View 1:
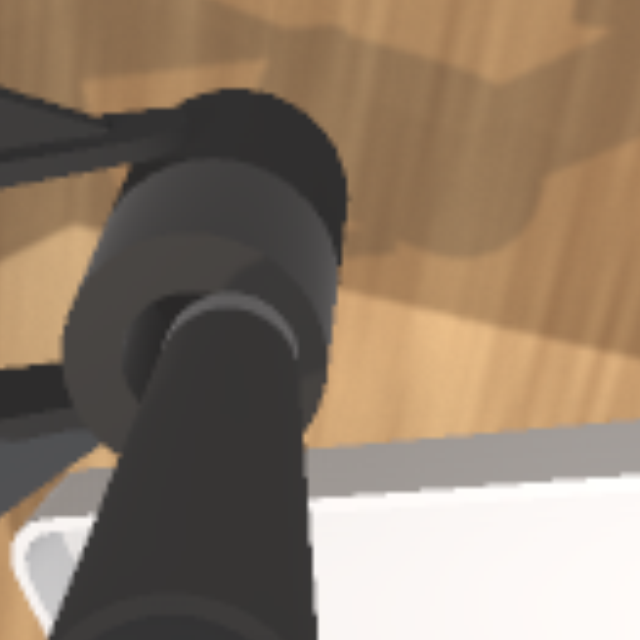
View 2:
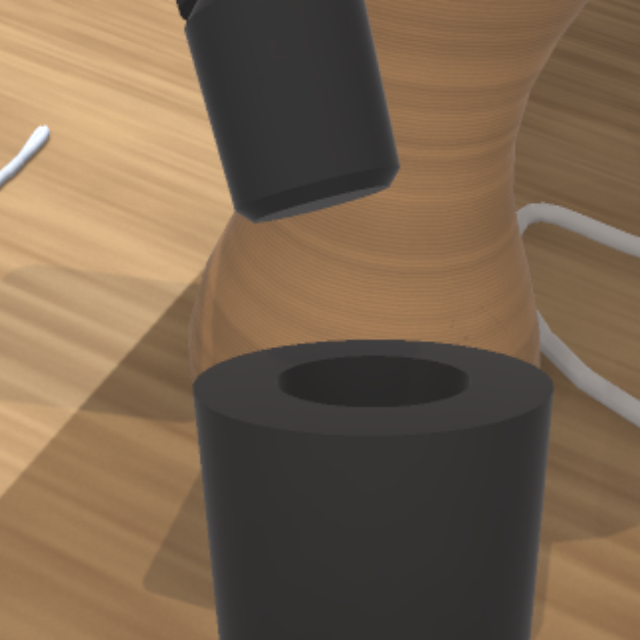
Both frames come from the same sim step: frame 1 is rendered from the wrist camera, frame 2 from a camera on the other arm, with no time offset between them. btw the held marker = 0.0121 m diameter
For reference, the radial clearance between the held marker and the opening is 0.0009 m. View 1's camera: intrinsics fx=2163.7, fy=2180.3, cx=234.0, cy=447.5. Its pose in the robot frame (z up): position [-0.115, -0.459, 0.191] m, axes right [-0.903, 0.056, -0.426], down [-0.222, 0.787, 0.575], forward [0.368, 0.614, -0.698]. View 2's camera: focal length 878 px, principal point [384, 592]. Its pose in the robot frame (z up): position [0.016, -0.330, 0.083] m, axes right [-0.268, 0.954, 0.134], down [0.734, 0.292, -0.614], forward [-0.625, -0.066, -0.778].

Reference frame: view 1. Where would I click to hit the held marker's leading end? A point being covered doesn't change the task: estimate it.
[230, 359]

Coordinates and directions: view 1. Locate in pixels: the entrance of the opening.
[193, 360]

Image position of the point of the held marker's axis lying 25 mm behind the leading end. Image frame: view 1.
[223, 403]

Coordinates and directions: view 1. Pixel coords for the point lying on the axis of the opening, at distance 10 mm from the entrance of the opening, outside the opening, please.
[182, 403]

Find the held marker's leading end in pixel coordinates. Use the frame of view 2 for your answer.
[321, 204]

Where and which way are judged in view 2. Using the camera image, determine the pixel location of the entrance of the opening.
[373, 379]

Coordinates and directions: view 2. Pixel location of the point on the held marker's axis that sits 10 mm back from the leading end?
[282, 47]

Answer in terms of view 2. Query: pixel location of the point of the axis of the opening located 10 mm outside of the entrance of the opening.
[372, 229]

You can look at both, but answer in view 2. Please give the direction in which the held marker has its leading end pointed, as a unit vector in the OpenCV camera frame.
[0.24, 0.91, 0.35]

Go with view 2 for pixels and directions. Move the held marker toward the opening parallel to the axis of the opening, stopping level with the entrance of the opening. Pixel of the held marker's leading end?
[326, 360]

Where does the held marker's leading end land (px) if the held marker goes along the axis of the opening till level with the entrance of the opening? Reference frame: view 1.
[241, 313]

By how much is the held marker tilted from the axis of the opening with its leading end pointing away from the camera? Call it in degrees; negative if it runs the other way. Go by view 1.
16

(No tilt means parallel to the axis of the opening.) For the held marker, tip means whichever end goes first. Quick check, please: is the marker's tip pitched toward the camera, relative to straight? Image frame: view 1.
No

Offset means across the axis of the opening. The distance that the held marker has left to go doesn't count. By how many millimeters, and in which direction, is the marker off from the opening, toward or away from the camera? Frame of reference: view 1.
5.9 mm toward the camera

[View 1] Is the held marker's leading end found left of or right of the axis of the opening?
Right

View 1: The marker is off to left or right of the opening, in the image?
Right

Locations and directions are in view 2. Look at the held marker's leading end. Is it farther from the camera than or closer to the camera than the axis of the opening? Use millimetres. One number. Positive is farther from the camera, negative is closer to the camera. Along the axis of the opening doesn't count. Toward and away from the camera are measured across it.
5.7
